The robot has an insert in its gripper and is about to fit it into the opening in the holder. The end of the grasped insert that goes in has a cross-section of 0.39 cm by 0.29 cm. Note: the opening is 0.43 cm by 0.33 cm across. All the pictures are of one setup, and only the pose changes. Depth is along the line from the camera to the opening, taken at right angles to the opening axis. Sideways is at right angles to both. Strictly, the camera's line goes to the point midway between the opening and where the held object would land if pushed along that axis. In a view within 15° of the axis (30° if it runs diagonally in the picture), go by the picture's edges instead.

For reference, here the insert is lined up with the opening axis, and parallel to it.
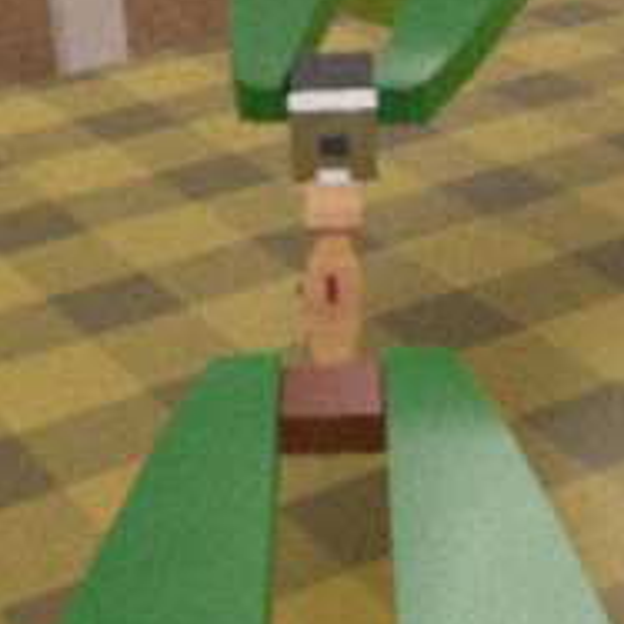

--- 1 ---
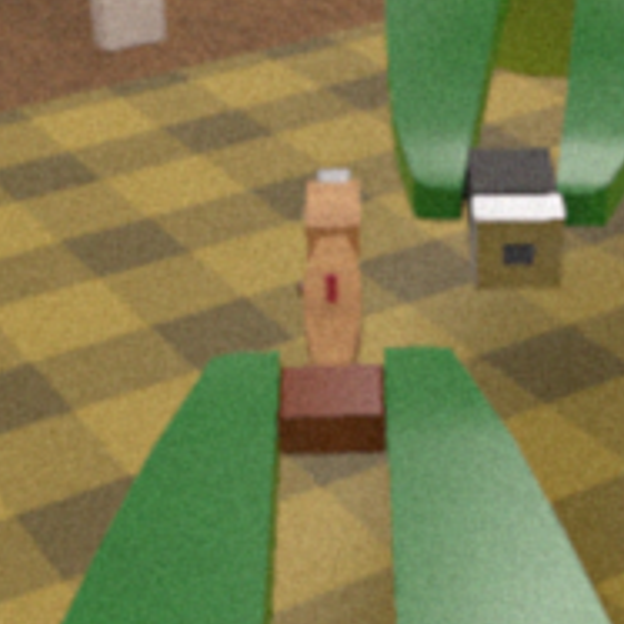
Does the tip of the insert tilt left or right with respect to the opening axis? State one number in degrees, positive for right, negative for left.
-1
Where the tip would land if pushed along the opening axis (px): (333, 173)
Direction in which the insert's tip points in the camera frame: [0.00, -0.49, 0.87]

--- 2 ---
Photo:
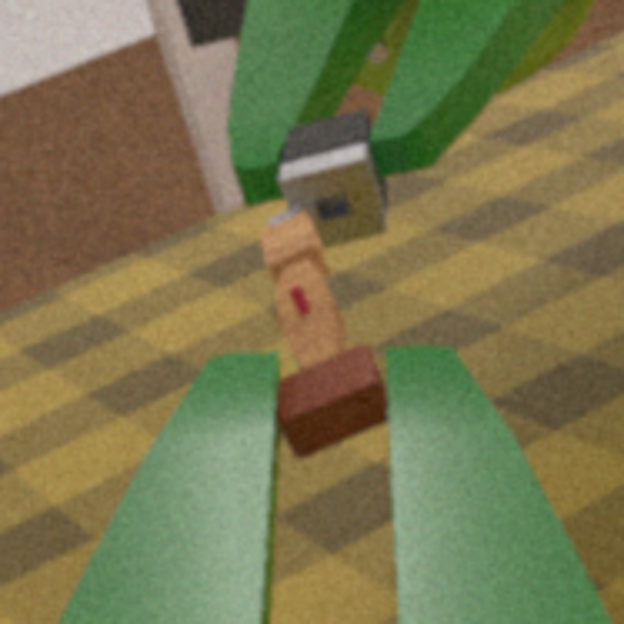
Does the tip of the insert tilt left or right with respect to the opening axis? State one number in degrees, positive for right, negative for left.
-7
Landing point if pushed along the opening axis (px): (286, 221)
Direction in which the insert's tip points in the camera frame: [-0.11, -0.38, 0.92]

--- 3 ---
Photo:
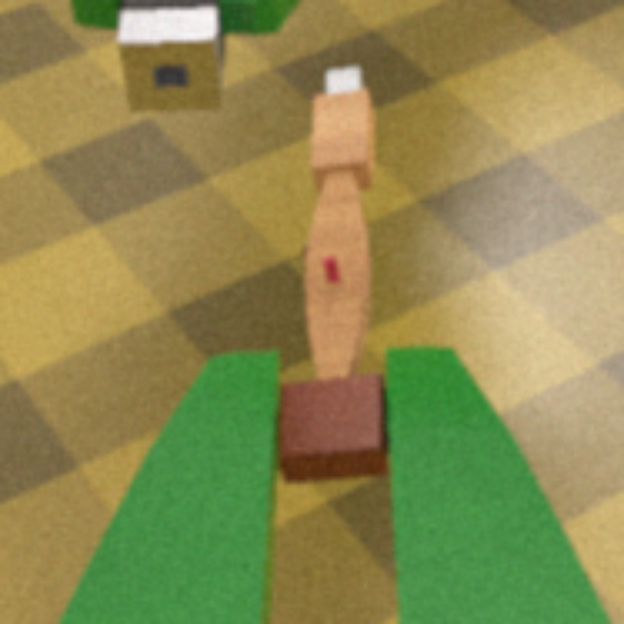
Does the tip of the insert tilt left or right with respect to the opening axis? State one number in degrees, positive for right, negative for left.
2
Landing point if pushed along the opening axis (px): (345, 76)
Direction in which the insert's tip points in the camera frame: [0.02, -0.73, 0.68]

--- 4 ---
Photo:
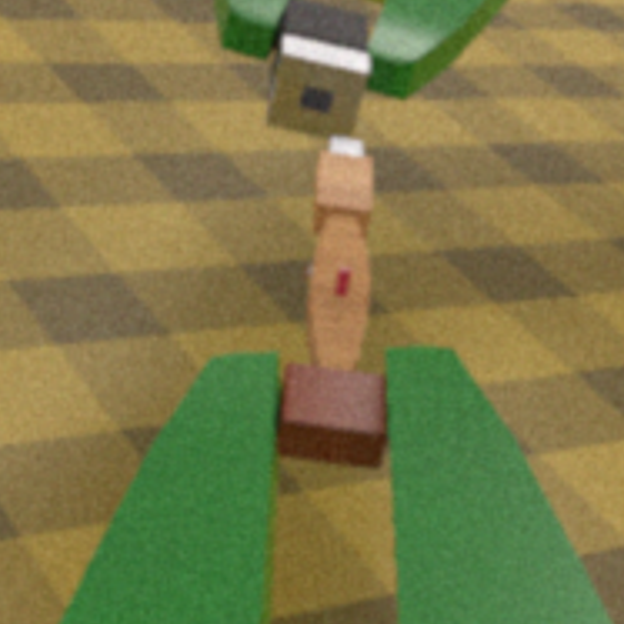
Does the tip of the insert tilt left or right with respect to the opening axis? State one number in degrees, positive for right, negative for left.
1
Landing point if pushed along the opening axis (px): (345, 110)
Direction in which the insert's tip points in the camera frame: [0.02, -0.57, 0.82]

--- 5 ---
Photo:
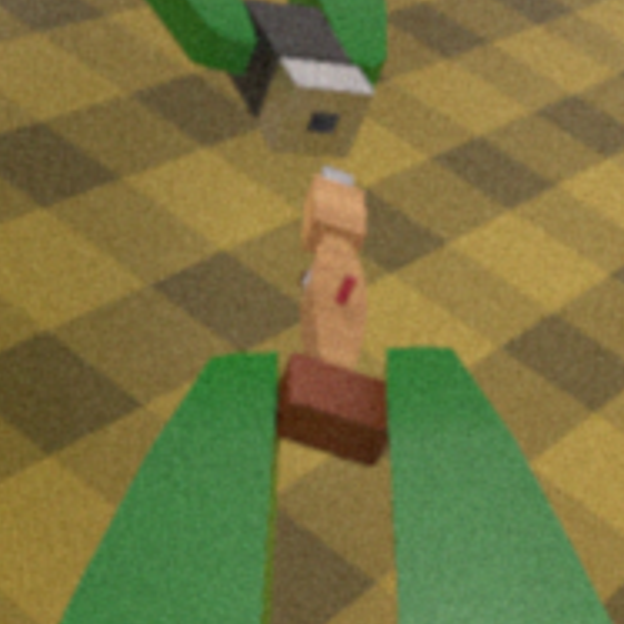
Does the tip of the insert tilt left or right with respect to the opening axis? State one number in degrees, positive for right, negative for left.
12
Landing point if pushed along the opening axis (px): (303, 129)
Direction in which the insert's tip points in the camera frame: [0.00, -0.49, 0.87]

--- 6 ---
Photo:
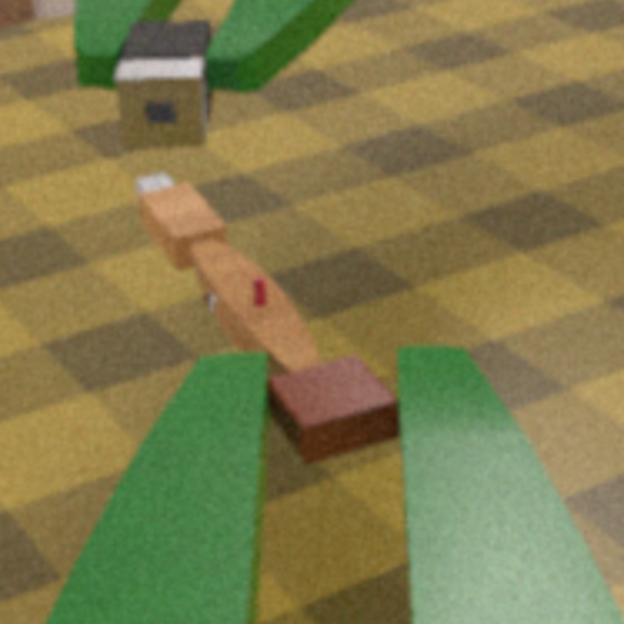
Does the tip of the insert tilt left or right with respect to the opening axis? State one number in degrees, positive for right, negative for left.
-23
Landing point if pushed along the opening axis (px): (168, 105)
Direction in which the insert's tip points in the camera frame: [-0.41, -0.47, 0.78]

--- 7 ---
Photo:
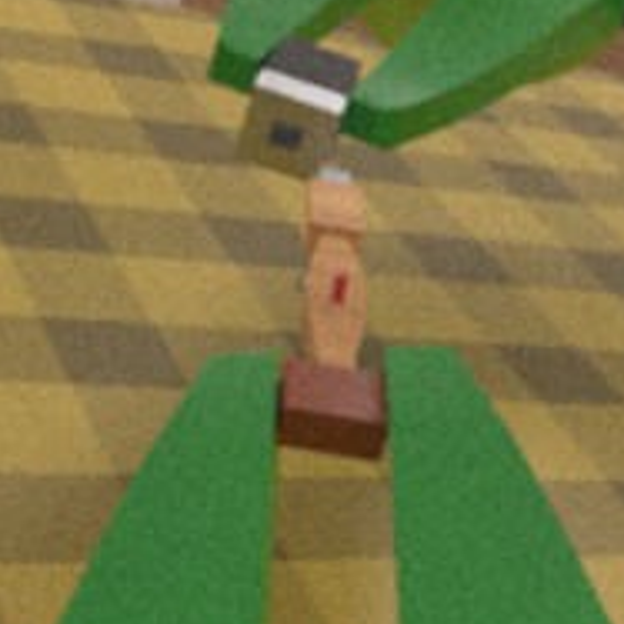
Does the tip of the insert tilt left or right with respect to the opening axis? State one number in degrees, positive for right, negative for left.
-9
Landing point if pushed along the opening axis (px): (336, 173)
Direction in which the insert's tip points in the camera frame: [0.00, -0.49, 0.87]
